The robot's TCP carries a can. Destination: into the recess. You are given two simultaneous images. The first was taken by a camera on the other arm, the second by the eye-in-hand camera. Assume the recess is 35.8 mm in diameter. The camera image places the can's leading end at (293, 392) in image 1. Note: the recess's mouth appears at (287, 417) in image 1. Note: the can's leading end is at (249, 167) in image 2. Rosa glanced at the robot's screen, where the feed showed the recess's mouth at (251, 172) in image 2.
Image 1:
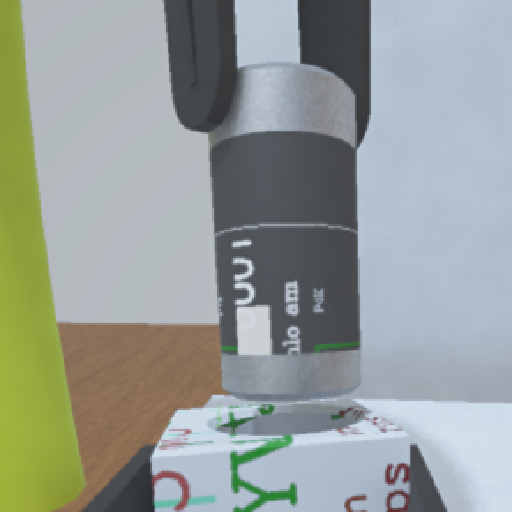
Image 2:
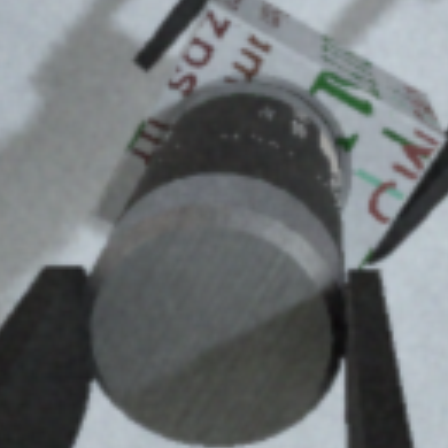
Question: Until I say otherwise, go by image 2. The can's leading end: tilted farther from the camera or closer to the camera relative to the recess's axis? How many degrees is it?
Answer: 0°
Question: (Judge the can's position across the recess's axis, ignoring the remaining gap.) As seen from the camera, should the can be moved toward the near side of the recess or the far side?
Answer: far
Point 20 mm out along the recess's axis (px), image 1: (283, 338)
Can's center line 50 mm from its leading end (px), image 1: (284, 181)
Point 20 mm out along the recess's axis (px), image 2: (244, 206)
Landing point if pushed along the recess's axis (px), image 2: (251, 156)
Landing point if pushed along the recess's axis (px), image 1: (294, 419)
